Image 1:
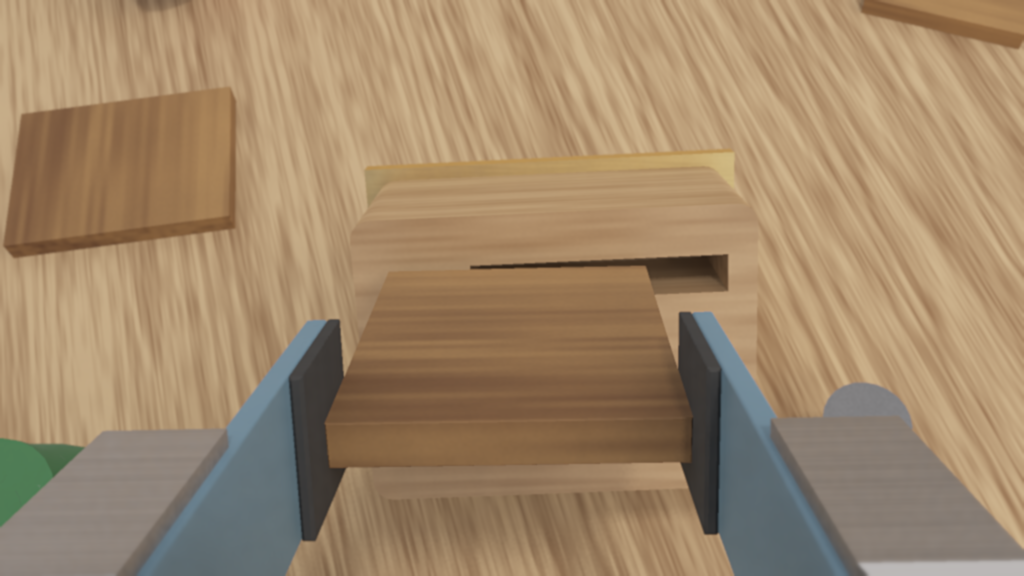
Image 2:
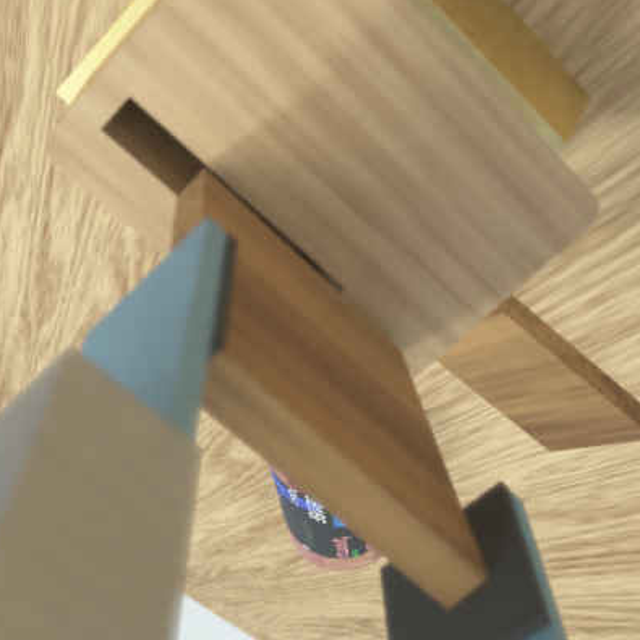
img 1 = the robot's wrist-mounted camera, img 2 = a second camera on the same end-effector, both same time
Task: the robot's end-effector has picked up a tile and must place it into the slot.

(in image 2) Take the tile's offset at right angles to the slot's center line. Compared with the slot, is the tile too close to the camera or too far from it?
Too far

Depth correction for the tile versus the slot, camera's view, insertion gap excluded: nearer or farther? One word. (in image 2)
nearer

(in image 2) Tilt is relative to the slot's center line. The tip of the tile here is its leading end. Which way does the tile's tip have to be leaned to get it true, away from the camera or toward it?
Toward

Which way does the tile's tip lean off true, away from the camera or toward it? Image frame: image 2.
Away

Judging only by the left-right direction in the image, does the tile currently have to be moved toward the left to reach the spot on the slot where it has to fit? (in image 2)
Yes

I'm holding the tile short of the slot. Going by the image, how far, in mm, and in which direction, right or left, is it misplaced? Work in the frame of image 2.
11.8 mm, right

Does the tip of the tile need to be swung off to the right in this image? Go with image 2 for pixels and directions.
Yes.

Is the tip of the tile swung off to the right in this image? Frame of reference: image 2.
No.
